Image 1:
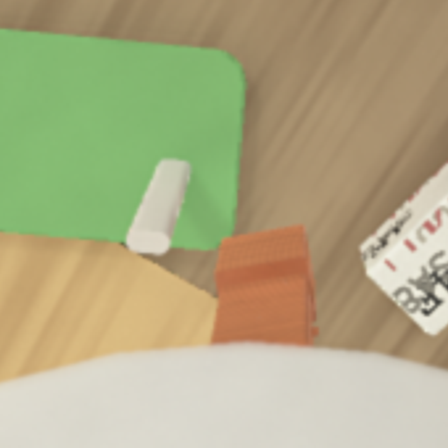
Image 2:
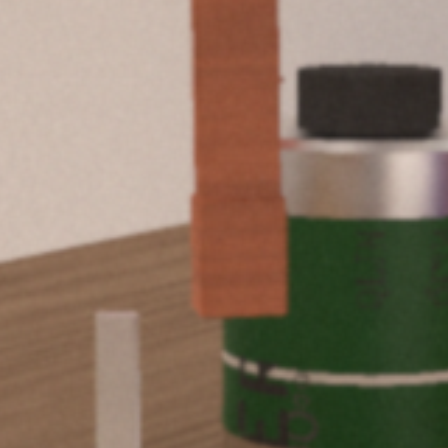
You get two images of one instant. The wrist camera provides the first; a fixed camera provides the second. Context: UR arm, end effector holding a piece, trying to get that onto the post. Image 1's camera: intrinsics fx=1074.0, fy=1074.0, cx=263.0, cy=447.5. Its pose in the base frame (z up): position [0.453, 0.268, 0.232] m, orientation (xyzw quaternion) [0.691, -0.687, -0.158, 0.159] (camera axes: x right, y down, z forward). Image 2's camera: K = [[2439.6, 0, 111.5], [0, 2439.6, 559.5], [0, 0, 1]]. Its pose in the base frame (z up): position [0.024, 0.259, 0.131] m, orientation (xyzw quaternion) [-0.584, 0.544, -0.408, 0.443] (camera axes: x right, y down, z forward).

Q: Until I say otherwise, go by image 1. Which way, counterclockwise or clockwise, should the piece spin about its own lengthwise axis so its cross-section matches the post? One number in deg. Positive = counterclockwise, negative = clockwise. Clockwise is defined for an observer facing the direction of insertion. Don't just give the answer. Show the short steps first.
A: Across its leading end, its midline runs from (227, 268) to (309, 253)
Matched to the post, that would run from (226, 257) to (310, 265)
So it's rolled about 16° counterclockwise
Answer: -16

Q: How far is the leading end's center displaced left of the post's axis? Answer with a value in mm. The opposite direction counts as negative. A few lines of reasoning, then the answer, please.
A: Leading end at (268, 261), post at (147, 242)
Gap along the axis ≈ 1.2 mm
Pushed straight on, it lands at (268, 259)
Its miss has a component of 121.6 px right
Scale that way ≈ 6.18 px/mm
Offset = 121.6 / 6.18 = 19.7 mm
Answer: -19.7

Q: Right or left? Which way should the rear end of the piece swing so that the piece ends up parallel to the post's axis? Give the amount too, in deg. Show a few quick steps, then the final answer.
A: Leading end at (268, 261)
30 mm back along its center line: (263, 325)
If it were straight, that would be at (269, 323)
The difference has a component of 4.6 px left
At about 7.3 px/mm, that's 4.6 / 7.3 = 0.6 mm
Its rear end leans asin(0.6 / 30) = 1° that way, so its leading end points right
Answer: right, 1°

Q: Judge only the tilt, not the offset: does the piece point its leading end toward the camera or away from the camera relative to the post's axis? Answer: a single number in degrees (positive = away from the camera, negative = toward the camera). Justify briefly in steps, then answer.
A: If it were straight, the piece would be seen about 16° from end-on
It's seen about 17° from end-on
Its rear end leans 17 - 16 = 1° away from the camera, so its leading end points toward the camera
Answer: -1
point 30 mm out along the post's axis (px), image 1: (126, 300)
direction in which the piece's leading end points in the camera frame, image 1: [0.02, -0.45, 0.89]
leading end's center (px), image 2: (239, 310)
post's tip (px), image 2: (117, 314)
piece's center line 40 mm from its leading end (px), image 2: (235, 52)
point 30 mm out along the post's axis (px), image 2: (116, 123)
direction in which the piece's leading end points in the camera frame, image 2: [0.03, 0.96, 0.29]
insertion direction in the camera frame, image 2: [0.01, 0.96, 0.28]
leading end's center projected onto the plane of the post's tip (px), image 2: (239, 318)

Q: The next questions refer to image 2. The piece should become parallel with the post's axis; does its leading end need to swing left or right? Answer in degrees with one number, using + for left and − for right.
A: 1
